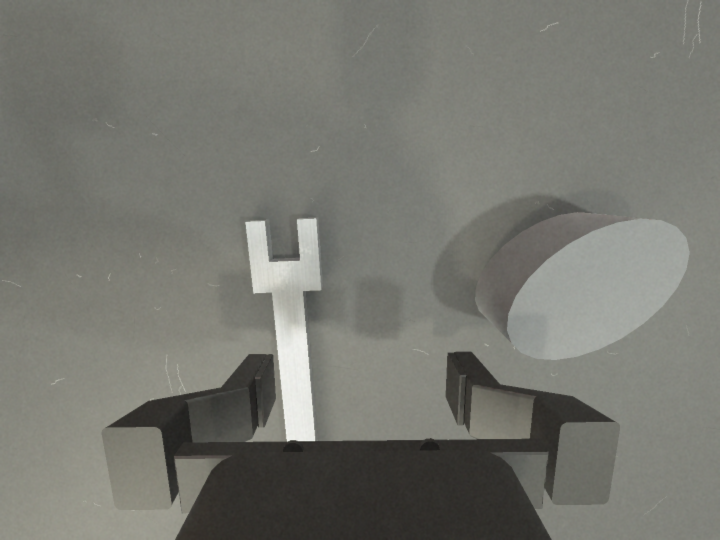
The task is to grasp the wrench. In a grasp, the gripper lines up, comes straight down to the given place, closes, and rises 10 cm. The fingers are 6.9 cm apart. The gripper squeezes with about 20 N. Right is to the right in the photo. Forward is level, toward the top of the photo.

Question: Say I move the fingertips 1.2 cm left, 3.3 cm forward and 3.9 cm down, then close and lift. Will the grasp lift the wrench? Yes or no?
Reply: No
